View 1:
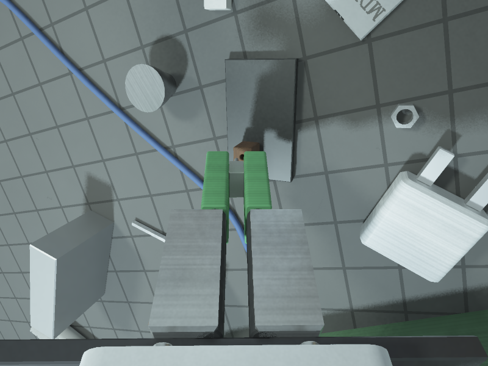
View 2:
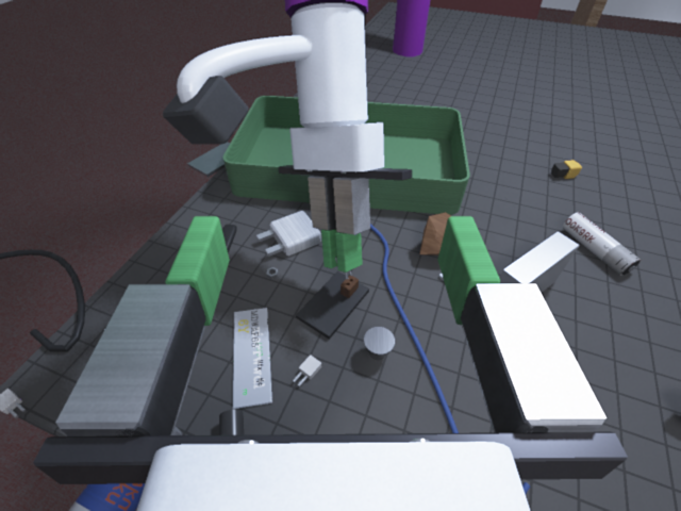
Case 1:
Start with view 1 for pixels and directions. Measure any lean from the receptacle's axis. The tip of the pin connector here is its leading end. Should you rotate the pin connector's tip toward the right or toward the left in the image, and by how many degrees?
Toward the right, 21°

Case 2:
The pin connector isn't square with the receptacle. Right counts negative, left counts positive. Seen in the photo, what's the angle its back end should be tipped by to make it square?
21°

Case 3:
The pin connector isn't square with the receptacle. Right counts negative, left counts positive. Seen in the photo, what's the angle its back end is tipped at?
-21°

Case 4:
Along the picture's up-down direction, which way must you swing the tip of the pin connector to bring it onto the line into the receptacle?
Downward

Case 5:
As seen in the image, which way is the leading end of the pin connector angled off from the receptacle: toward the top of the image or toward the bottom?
top

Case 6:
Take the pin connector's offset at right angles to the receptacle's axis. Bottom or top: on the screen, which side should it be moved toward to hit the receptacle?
bottom

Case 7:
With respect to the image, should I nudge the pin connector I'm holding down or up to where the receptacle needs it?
down

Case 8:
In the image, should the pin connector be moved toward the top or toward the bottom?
Bottom
